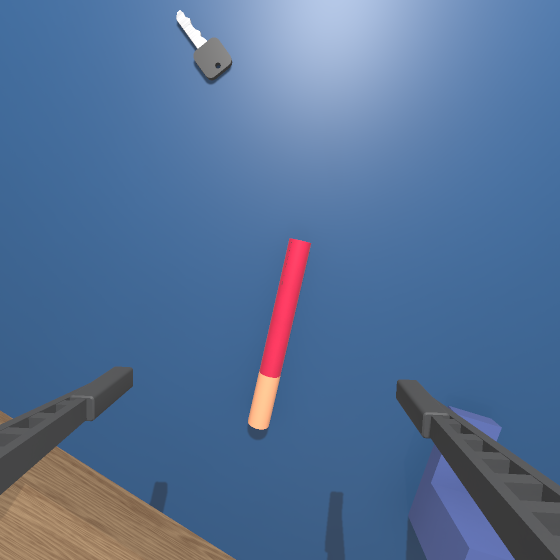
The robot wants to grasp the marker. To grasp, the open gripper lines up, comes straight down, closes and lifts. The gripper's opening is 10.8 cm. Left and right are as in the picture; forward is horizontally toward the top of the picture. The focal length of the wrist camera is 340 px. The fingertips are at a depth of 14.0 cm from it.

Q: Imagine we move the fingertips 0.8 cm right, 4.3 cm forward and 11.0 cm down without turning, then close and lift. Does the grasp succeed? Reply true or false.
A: true
